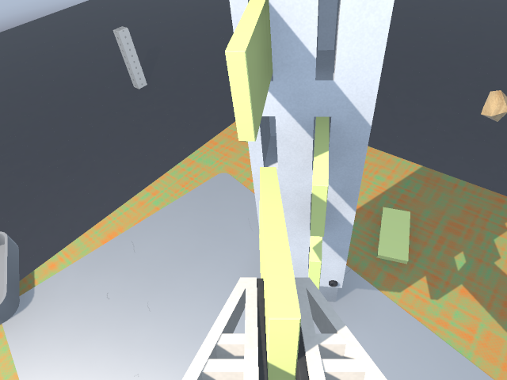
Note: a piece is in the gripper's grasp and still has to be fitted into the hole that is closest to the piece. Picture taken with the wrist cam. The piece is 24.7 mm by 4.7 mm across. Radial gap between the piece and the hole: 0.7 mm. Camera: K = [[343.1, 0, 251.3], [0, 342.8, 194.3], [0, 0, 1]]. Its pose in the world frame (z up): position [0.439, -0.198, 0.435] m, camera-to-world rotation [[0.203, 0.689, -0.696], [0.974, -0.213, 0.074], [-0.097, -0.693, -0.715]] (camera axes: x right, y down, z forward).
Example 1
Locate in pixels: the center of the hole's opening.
(269, 144)
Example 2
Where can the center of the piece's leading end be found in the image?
(267, 203)
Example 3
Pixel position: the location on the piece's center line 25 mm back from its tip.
(271, 252)
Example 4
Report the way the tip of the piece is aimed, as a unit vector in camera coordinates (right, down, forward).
[0.00, -0.45, 0.89]
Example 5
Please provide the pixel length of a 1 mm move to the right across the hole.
2.5
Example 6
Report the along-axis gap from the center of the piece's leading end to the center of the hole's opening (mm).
37.1
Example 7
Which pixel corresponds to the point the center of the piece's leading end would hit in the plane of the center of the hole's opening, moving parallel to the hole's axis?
(279, 132)
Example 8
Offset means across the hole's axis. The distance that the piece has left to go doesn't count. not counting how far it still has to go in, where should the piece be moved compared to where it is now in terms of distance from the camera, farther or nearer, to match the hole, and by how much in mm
farther, 6.8 mm
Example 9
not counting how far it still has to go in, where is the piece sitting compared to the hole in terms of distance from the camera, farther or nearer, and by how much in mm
nearer, 6.8 mm
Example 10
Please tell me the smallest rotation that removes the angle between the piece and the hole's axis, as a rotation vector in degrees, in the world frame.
[7, 18, -11]
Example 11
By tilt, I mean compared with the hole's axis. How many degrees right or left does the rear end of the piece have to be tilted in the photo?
7° left.
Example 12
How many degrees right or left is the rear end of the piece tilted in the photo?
7° right.
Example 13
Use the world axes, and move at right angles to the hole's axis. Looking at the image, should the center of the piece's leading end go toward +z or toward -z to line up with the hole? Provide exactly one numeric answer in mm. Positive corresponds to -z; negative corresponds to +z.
6.0
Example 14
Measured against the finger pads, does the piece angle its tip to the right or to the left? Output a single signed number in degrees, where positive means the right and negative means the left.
0
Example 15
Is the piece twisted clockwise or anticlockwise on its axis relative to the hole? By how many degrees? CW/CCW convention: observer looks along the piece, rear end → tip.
4 degrees clockwise
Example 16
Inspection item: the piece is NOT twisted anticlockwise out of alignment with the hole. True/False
True
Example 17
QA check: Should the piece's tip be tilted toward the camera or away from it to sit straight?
The tip should be tilted 21° toward the camera.
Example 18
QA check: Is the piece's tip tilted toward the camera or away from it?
The tip is tilted 21° away from the camera.
